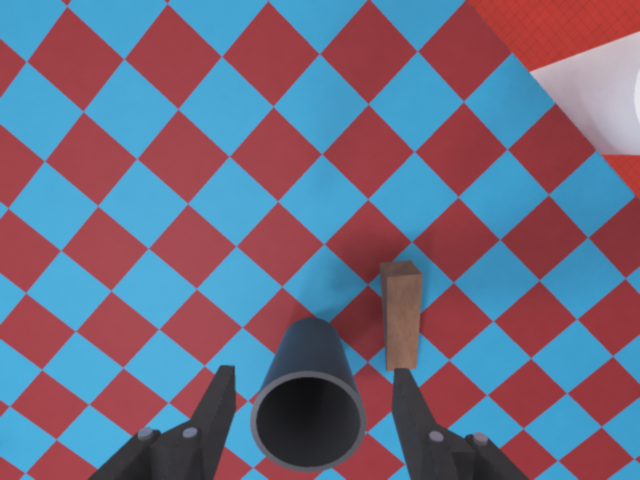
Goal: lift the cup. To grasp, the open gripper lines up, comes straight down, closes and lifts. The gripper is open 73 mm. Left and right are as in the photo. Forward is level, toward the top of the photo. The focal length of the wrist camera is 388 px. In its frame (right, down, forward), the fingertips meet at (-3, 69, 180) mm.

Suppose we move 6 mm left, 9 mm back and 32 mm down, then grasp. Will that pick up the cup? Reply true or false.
false

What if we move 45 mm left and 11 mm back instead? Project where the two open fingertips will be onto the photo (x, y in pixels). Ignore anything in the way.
(140, 409) and (295, 411)

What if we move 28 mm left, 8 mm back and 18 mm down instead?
(189, 381) and (331, 384)
